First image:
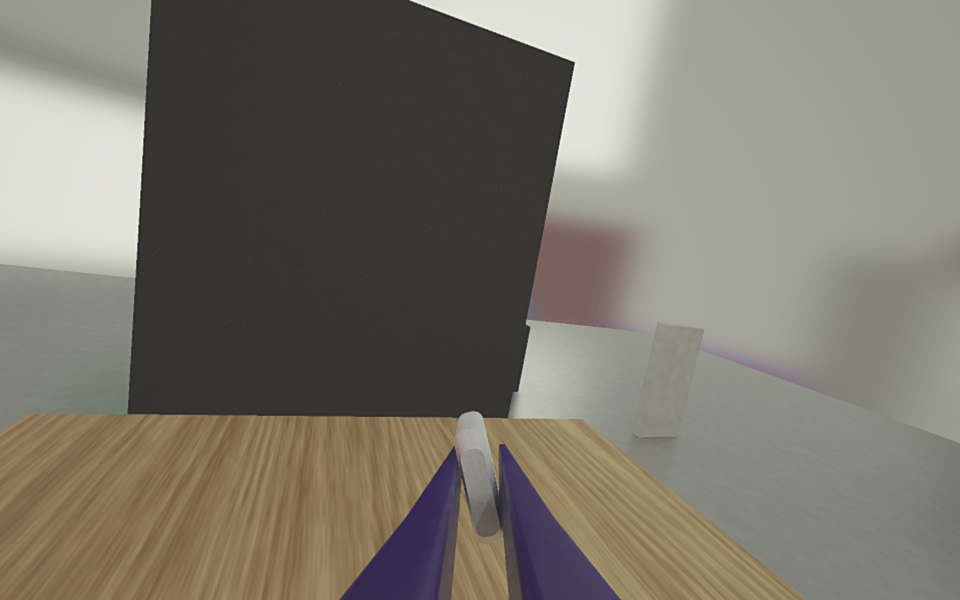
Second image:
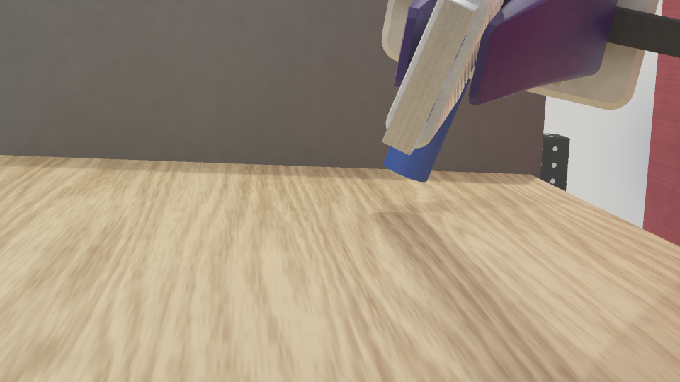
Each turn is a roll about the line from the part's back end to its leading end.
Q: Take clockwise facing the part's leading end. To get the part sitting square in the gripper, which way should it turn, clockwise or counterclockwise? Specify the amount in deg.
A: Counterclockwise, 13 degrees

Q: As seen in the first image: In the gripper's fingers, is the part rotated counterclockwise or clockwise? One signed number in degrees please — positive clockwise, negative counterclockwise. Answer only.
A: -13

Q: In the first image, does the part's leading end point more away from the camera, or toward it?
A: Away

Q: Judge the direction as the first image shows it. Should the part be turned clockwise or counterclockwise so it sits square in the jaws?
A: Clockwise

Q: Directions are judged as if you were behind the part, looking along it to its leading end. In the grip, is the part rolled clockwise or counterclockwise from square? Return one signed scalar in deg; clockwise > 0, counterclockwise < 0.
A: -13
